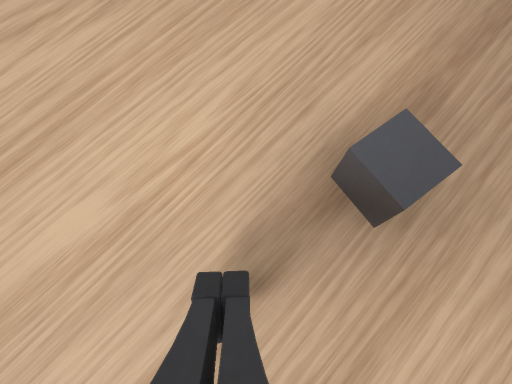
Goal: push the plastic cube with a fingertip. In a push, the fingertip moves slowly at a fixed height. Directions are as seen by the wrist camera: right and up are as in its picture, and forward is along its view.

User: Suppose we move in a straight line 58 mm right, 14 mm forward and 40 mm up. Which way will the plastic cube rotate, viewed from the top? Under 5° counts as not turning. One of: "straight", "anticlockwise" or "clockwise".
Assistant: straight

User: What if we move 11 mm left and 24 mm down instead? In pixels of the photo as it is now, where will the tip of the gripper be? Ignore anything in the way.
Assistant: (195, 357)
